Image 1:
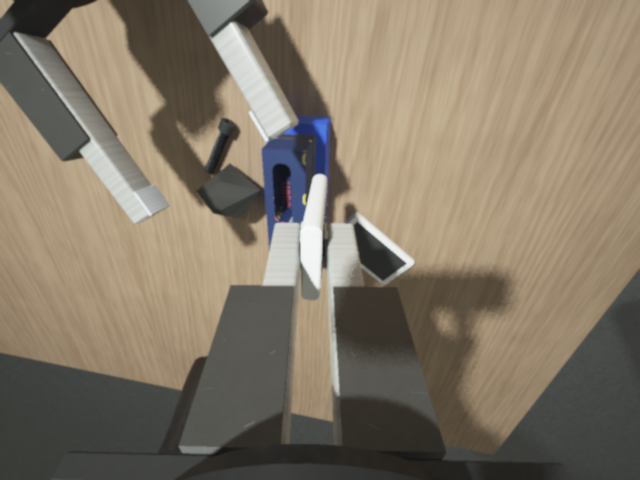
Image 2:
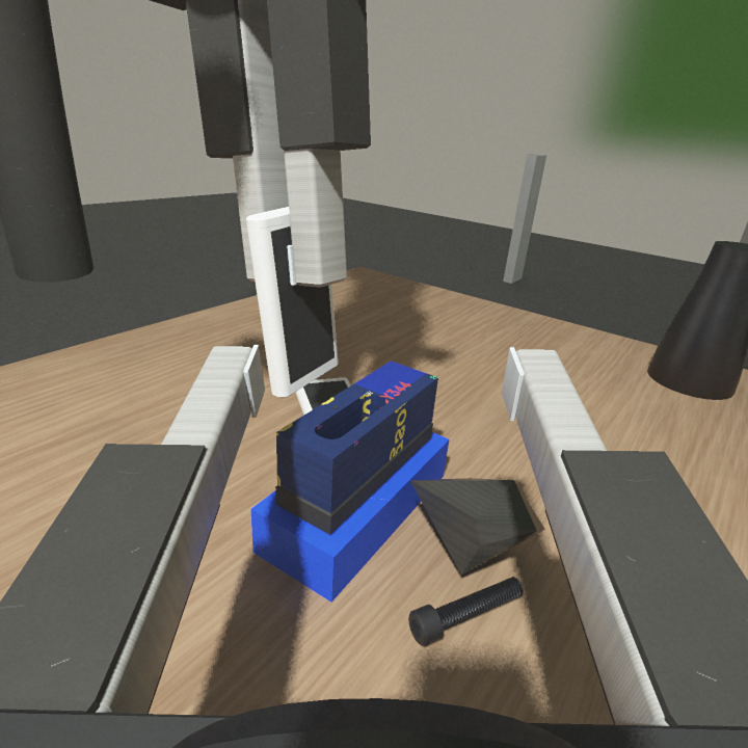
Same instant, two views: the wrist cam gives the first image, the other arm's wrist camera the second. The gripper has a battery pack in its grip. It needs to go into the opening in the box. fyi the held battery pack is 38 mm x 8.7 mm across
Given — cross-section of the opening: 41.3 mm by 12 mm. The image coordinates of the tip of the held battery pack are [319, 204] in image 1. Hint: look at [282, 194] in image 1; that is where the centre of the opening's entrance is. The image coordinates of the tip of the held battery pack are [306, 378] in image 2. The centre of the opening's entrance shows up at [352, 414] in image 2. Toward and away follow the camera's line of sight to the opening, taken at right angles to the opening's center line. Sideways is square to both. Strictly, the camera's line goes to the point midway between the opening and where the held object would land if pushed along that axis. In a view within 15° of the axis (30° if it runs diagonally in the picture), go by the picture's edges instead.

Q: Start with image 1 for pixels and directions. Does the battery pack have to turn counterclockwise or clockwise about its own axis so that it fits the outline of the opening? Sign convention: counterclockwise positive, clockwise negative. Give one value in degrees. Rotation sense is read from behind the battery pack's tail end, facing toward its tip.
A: 0

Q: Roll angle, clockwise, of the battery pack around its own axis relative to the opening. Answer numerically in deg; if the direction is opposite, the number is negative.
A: 0

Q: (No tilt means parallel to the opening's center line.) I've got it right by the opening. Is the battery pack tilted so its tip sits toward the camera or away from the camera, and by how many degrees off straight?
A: Tip away from the camera, 5°

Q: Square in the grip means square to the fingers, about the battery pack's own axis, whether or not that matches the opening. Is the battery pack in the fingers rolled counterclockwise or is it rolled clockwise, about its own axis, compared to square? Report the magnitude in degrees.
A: clockwise, 1°

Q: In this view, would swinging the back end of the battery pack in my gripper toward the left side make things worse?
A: No

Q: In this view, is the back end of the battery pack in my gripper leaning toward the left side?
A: No
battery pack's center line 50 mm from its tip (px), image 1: [313, 243]
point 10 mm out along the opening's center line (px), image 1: [278, 201]
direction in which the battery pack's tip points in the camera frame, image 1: [0.08, -0.48, 0.87]
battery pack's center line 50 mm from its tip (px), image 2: [293, 263]
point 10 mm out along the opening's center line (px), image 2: [353, 393]
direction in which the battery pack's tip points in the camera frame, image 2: [0.04, 0.89, 0.45]
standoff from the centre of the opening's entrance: 7.8 mm
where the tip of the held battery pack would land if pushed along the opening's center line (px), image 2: [306, 394]
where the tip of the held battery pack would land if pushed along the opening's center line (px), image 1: [321, 198]

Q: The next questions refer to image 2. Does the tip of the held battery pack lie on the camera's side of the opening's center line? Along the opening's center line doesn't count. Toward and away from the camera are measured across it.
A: no

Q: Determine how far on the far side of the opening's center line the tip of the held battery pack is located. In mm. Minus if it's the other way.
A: +16.0
